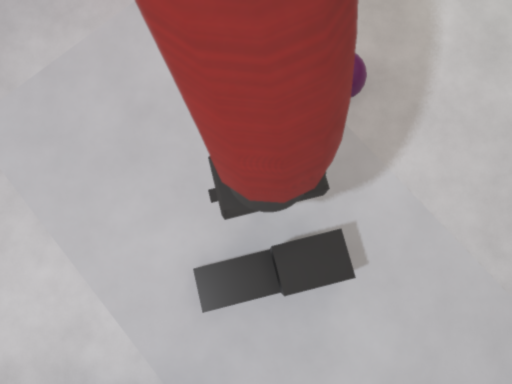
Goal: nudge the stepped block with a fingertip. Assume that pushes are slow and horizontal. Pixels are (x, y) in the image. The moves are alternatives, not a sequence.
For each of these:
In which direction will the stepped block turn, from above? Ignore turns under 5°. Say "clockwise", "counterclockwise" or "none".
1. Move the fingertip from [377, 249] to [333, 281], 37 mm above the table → clockwise
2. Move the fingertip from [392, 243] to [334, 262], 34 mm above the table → none
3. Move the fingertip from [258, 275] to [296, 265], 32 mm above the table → none
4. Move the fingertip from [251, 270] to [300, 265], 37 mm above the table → none
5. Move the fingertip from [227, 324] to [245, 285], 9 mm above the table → clockwise
